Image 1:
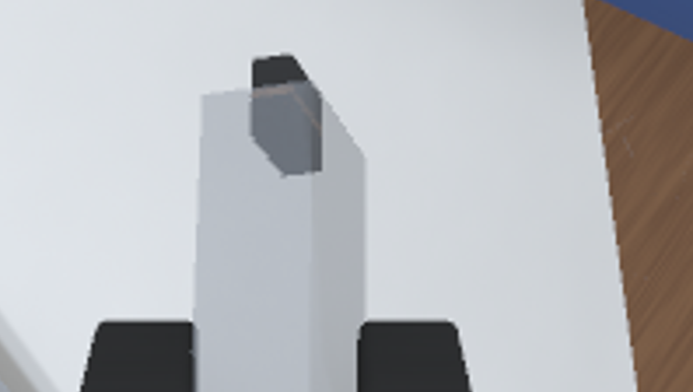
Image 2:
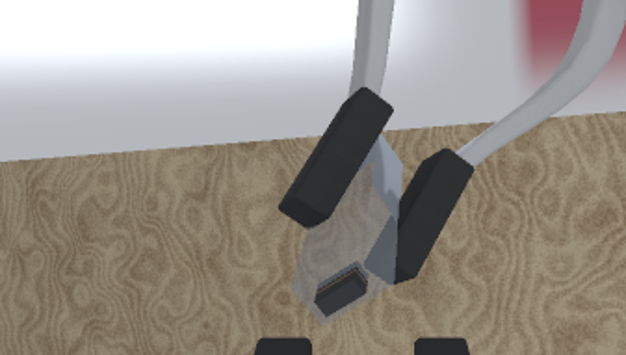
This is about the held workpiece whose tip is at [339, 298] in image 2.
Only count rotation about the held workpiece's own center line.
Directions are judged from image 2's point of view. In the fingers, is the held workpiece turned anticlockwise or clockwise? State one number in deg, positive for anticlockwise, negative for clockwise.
-19
